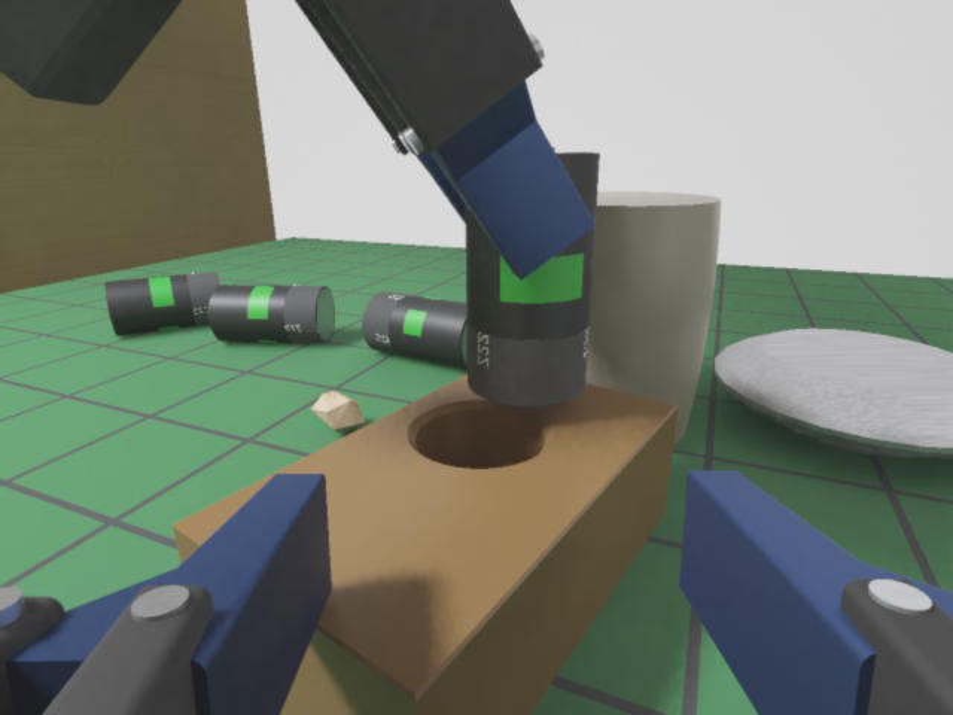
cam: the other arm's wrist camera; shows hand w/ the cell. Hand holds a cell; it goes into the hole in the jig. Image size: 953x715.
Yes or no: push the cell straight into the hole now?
No. Shift the cell 12 mm left and 17 mm toward the camera. Then slide it straight in.
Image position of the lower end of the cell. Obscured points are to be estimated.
[526, 382]
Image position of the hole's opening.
[480, 430]
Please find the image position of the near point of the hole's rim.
[476, 464]
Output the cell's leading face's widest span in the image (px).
118
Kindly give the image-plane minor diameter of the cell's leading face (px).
45
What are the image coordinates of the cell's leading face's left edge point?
[467, 381]
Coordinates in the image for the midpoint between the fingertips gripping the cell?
[529, 237]
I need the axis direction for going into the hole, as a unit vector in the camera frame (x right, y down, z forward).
[0.01, 0.94, 0.34]
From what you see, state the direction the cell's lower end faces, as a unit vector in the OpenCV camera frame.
[0.01, 0.94, 0.34]
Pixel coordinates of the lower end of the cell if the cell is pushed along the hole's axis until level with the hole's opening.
[525, 402]
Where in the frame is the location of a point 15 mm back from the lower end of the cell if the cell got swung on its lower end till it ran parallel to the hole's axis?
[527, 331]
